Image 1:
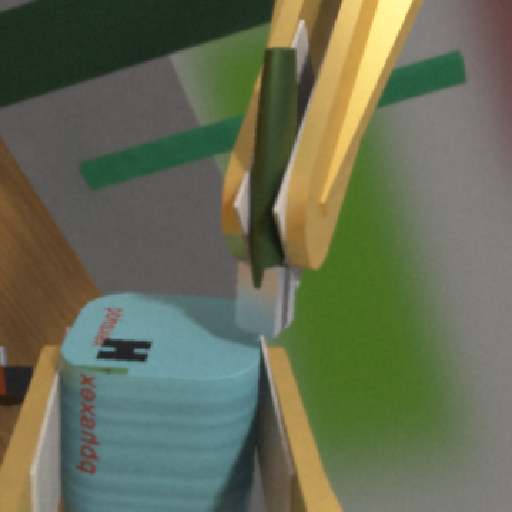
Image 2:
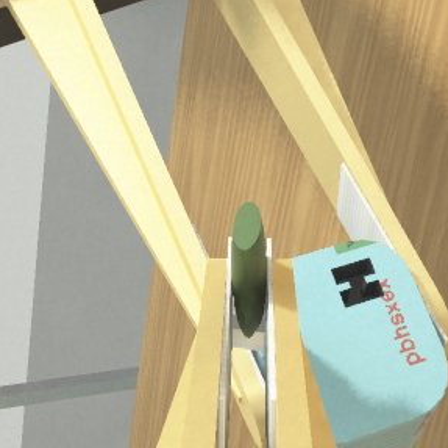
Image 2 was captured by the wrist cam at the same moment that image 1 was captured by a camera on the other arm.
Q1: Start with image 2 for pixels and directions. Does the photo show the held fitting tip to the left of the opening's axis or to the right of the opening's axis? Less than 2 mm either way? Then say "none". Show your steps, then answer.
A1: Leading end at (252, 332), opening at (357, 282)
Gap along the axis ≈ 2.9 mm
Pushed straight in, it lands at (252, 338)
Its miss has a component of 97.5 px to the left
Scale that way ≈ 6.15 px/mm
Offset = 97.5 / 6.15 = 15.9 mm
Answer: Left
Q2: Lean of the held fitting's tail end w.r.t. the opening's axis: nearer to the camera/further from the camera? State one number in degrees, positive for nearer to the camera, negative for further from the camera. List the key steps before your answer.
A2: If it were straight, the held fitting would be seen about 19° from end-on
It's seen about 18° from end-on
Its tail end leans 19 - 18 = 1° nearer to the camera, so its leading end points further from the camera
Answer: 1
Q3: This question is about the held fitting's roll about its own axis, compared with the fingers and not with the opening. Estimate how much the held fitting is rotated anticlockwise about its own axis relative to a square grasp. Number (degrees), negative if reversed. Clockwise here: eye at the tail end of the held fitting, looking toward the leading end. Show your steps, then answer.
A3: Across its leading end, its midline runs from (236, 330) to (267, 334)
Square in the fingers, that would run from (235, 332) to (268, 332)
So it's rolled about 8° clockwise
Answer: -8
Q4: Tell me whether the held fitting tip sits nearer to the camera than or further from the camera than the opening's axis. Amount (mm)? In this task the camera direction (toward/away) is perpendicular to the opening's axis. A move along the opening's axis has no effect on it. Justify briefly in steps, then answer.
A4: Image 2: leading end at (252, 332), opening at (357, 282)
Image 1: leading end at (263, 328), opening at (124, 350)
Let g be the gap along the axis, d the offset away from image 2's camera, and s the offset to the right in image 2
s ≈ -15.9 mm
In image 2 it looks -11.8 mm out along the axis: 0.38 g + 0.92 d + 0.12 s = -11.8
In image 1 it looks 2.9 mm out along the axis: 0.91 g - 0.33 d + 0.24 s = 2.9
Solving: g = 3.0 mm, d = -12.0 mm
Answer: Nearer, 12.0 mm
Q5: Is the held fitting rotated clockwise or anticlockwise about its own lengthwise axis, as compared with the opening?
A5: Clockwise
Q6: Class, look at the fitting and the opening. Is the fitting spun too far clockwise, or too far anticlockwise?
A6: clockwise
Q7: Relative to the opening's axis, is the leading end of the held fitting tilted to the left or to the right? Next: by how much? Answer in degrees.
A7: Right, 1 degree
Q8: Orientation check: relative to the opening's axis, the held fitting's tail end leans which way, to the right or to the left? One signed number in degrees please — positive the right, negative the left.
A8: -1
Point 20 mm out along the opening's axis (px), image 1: (125, 213)
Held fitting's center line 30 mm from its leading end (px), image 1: (276, 121)
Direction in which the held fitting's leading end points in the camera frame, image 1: [-0.04, 0.98, 0.21]
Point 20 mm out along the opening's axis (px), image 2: (369, 231)
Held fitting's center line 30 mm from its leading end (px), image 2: (248, 257)
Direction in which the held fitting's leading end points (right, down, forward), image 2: [0.01, 0.56, 0.83]
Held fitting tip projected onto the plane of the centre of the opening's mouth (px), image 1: (262, 347)
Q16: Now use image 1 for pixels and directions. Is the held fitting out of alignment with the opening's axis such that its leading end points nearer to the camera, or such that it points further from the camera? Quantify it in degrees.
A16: 0 degrees
